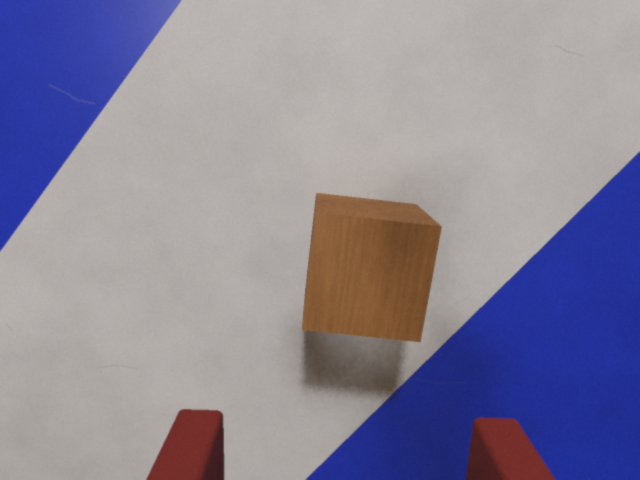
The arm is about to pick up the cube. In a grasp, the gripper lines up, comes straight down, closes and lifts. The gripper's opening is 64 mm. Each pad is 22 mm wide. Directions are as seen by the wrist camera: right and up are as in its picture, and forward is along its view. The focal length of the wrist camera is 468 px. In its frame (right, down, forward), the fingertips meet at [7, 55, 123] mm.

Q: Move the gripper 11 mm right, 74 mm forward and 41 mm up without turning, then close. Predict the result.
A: The fingers miss it, and close on air.

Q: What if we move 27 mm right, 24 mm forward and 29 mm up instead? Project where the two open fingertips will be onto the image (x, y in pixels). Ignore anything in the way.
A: [327, 318] and [529, 324]

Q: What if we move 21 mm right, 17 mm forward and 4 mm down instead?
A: [305, 433] and [518, 439]
